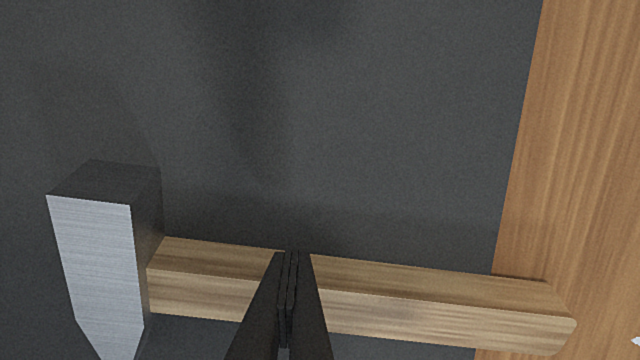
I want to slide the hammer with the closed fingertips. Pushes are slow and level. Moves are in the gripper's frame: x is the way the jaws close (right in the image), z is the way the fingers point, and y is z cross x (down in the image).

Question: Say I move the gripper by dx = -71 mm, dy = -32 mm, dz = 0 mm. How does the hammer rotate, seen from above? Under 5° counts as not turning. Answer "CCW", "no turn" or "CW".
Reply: CCW

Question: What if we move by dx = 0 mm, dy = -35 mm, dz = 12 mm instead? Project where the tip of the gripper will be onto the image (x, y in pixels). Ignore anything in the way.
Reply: (293, 155)

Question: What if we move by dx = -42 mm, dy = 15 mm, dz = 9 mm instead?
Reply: (183, 279)
